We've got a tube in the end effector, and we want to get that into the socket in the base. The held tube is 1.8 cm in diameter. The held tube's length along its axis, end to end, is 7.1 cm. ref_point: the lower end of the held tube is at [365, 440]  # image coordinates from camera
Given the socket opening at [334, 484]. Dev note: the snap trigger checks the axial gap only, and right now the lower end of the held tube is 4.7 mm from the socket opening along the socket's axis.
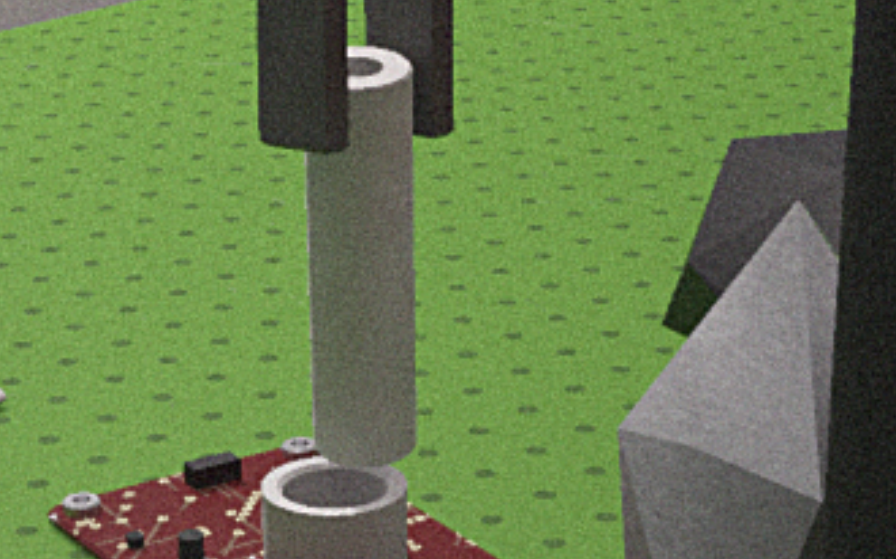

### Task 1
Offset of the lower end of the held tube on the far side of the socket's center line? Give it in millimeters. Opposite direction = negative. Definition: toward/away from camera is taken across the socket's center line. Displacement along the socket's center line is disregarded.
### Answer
8

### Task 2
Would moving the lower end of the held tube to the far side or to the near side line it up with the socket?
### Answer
Near side

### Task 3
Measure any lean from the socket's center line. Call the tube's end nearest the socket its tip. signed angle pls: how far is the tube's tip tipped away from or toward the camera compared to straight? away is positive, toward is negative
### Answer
+8°

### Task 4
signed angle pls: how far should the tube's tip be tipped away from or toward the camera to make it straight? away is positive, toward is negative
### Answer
-8°

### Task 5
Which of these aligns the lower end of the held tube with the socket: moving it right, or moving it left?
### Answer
Left

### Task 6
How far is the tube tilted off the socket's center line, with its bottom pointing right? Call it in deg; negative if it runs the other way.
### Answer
0
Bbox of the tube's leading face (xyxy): [313, 414, 416, 467]
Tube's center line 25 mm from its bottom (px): [362, 314]
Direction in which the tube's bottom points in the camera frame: [-0.01, 0.90, 0.44]
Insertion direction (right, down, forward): [-0.01, 0.95, 0.31]
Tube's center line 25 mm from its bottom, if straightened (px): [363, 305]
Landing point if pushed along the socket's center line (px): [365, 466]
